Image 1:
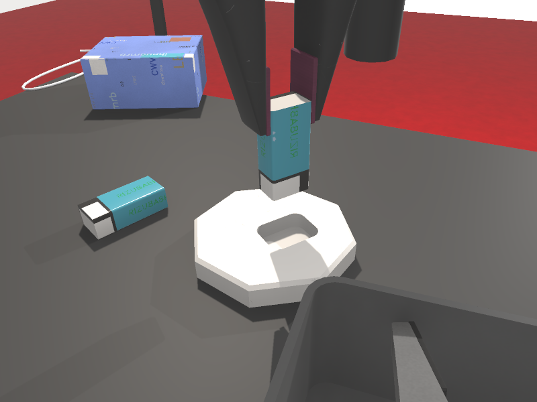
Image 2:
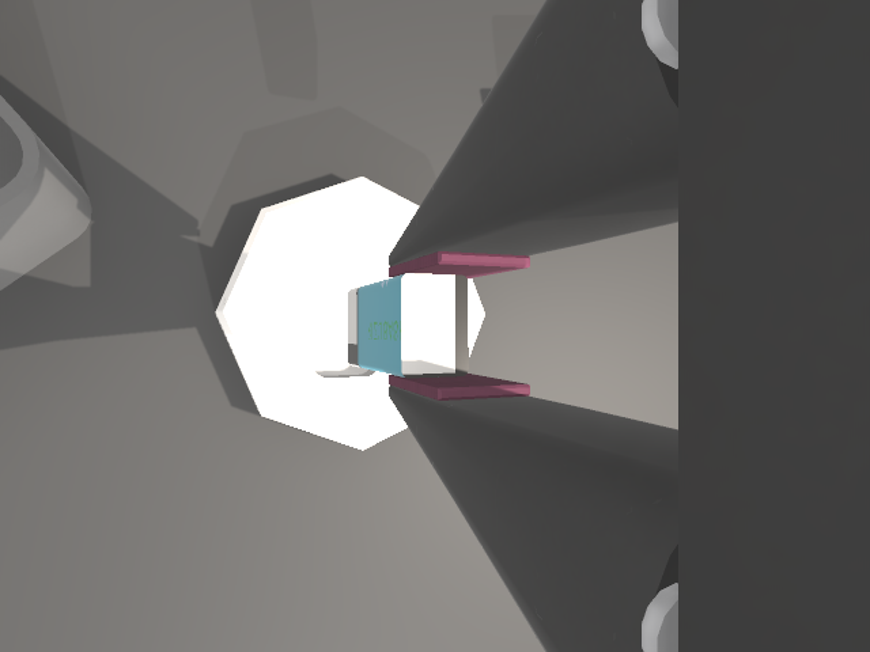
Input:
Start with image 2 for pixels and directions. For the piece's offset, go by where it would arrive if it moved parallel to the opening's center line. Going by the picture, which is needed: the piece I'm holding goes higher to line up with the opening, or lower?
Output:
lower
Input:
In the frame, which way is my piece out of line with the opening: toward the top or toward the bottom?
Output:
top
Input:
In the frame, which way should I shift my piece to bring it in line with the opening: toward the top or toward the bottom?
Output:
bottom
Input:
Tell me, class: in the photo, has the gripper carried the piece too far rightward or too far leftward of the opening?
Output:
It has carried it too far rightward.
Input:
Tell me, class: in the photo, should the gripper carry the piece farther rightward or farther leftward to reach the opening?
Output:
It should carry it farther leftward.
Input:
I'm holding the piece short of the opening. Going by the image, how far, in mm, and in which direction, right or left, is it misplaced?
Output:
1 mm, right
